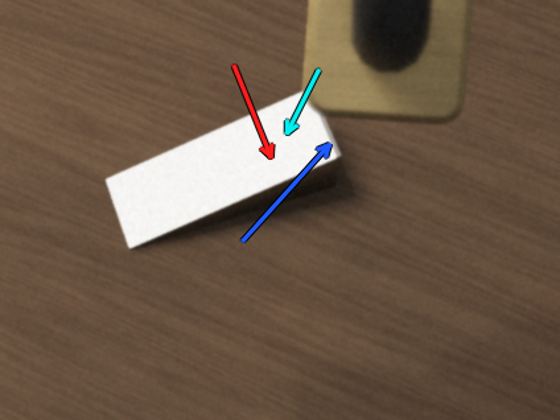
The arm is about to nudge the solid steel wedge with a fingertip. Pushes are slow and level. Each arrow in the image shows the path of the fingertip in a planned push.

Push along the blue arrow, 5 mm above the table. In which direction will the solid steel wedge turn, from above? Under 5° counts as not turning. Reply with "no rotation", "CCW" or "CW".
CCW
